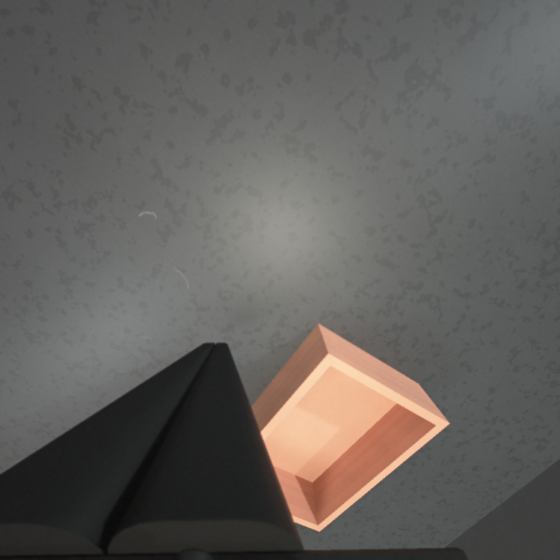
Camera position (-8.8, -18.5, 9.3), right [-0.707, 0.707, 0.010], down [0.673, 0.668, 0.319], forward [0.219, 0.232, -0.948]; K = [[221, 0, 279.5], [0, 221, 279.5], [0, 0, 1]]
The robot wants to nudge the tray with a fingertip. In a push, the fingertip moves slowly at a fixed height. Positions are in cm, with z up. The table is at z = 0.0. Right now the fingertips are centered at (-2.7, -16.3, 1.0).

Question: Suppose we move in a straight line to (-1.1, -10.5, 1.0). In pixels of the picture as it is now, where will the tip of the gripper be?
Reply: (282, 432)

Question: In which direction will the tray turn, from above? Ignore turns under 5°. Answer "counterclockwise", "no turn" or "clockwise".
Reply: counterclockwise
